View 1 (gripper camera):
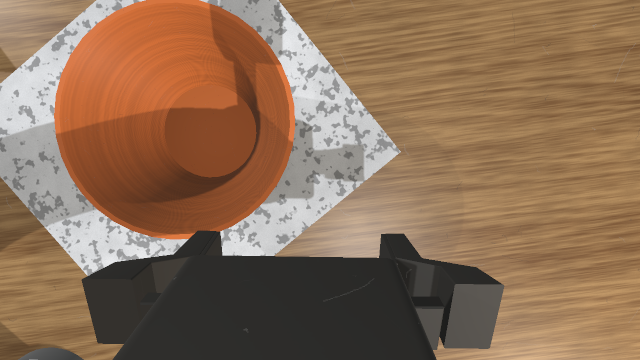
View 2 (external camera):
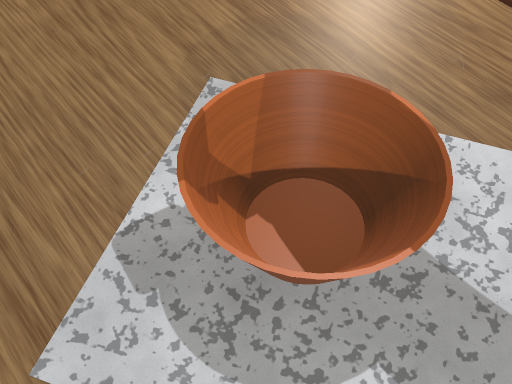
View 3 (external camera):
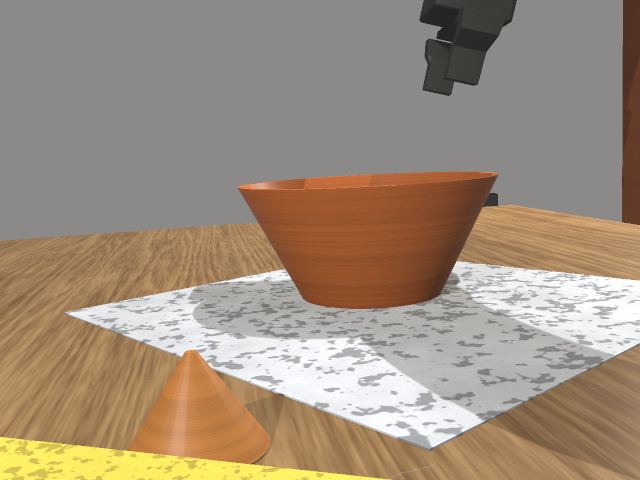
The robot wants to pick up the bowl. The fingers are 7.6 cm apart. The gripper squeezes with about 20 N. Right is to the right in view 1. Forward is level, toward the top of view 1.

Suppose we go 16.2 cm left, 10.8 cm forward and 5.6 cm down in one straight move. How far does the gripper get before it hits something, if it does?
All the way
